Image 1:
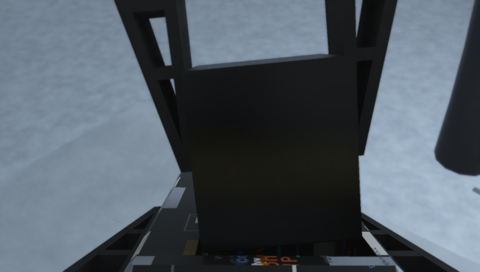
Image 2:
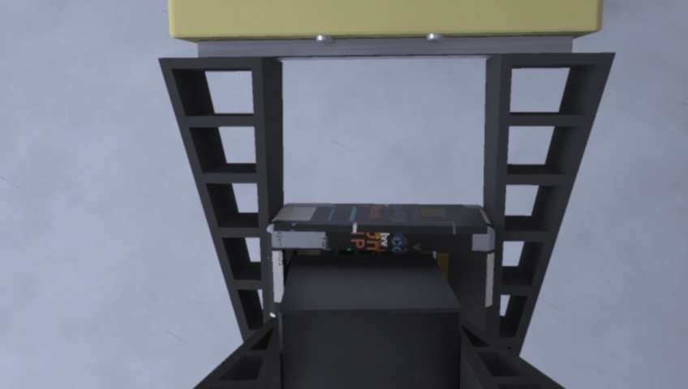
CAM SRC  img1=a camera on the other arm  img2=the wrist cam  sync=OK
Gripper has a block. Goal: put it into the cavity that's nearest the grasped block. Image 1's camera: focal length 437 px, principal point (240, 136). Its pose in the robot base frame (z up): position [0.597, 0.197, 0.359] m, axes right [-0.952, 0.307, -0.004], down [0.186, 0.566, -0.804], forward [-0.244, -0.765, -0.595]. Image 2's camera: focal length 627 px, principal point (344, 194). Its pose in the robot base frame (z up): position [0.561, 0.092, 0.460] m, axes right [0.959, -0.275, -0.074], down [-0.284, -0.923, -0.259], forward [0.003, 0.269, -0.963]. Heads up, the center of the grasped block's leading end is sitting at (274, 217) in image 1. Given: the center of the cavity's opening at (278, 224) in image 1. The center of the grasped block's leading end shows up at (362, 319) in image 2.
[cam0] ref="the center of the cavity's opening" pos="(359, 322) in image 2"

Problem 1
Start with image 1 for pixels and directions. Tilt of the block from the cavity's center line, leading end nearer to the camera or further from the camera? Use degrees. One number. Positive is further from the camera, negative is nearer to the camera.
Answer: 4

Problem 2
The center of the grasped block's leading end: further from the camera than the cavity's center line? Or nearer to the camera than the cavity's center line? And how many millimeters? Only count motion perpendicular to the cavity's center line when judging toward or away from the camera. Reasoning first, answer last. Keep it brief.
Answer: Image 1: leading end at (274, 217), cavity at (278, 224)
Image 2: leading end at (362, 319), cavity at (359, 322)
Let g be the gap along the axis, d the offset away from image 1's camera, and s the offset to the right in image 1
s ≈ -1.1 mm
In image 1 it looks 2.3 mm out along the axis: 0.94 g + 0.33 d = 2.3
In image 2 it looks -1.1 mm out along the axis: 0.43 g + 0.9 d + 0.05 s = -1.1
Solving: g = 3.4 mm, d = -2.8 mm
Final answer: nearer, 2.8 mm

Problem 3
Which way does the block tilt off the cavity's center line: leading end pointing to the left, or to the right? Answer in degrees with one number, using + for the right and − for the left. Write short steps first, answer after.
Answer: Leading end at (274, 217)
30 mm back along its center line: (267, 125)
If it were straight, that would be at (276, 124)
The difference has a component of 9.2 px to the left
At about 3.23 px/mm, that's 9.2 / 3.23 = 2.8 mm
Its rear end leans asin(2.8 / 30) = 5° that way, so its leading end points to the right
Final answer: 5

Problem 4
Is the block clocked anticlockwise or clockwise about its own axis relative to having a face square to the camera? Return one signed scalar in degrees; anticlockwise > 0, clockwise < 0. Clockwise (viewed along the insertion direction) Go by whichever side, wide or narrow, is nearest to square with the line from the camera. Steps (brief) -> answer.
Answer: Across its leading end, its midline runs from (209, 223) to (340, 211)
Square to the camera, that would run from (209, 221) to (341, 212)
So it's rolled about 3° anticlockwise
Final answer: 3

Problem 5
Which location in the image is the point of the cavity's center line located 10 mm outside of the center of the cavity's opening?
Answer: (278, 194)

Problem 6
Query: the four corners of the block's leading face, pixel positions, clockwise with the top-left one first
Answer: (212, 200), (327, 190), (358, 239), (204, 253)

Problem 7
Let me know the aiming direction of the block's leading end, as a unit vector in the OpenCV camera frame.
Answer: [0.09, 0.98, 0.19]

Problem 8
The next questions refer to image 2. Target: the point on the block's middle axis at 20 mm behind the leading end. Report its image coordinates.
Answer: (365, 345)

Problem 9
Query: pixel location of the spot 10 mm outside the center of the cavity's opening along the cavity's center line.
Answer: (357, 336)

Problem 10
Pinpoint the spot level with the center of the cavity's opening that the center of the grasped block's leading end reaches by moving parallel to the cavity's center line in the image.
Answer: (363, 314)

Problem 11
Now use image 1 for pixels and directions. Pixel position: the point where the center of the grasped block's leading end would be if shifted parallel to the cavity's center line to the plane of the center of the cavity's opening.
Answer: (274, 227)
